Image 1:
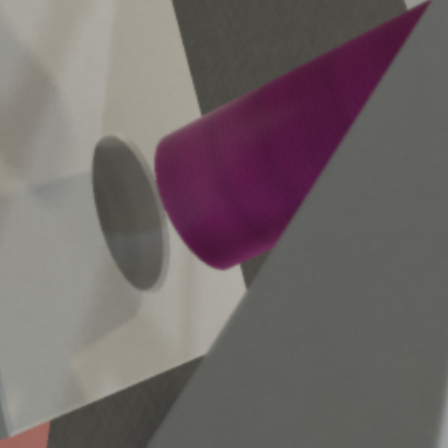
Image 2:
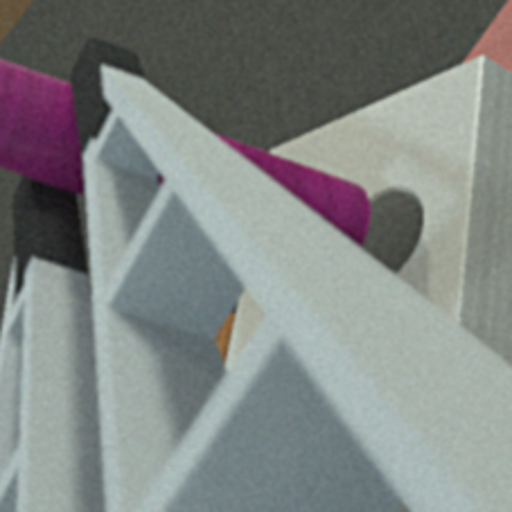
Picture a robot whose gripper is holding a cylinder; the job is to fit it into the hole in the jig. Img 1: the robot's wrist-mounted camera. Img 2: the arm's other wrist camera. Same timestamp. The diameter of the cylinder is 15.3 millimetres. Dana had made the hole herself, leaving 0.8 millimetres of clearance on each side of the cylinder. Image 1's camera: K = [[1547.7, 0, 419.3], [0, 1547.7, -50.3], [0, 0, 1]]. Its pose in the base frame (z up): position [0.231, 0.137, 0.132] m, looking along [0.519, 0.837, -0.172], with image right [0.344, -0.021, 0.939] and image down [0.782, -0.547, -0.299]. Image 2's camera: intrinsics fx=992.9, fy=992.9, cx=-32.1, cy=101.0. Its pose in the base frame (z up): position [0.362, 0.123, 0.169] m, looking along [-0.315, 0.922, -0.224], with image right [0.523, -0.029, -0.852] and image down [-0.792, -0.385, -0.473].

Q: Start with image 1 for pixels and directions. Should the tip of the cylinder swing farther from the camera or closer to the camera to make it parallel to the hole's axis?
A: Closer

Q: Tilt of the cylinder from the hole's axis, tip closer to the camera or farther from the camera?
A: Farther

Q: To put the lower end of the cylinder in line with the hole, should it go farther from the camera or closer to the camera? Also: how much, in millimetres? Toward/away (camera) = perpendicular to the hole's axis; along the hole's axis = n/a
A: Farther, 3.5 mm

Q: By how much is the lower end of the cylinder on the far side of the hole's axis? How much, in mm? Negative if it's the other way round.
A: -3.5
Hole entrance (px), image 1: (132, 210)
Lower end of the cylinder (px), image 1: (199, 201)
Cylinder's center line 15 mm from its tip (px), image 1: (320, 140)
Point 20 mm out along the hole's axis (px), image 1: (305, 159)
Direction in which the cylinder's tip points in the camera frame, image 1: [-0.85, 0.45, 0.26]
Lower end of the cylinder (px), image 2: (340, 228)
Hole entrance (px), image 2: (379, 236)
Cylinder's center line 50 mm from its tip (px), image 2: (45, 129)
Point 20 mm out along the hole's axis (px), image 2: (282, 179)
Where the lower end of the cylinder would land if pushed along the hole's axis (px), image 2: (382, 253)
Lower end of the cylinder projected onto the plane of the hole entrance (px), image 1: (122, 223)
